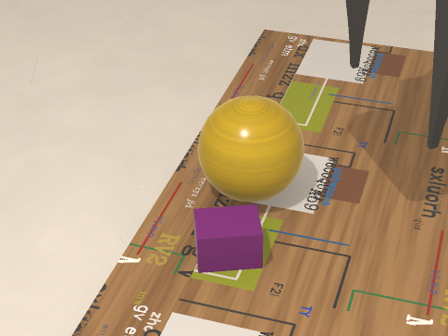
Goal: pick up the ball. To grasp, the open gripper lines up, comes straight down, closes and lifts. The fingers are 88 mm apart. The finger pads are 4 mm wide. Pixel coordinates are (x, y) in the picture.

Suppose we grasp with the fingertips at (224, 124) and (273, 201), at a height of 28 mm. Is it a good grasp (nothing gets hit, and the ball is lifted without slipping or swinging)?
Yes
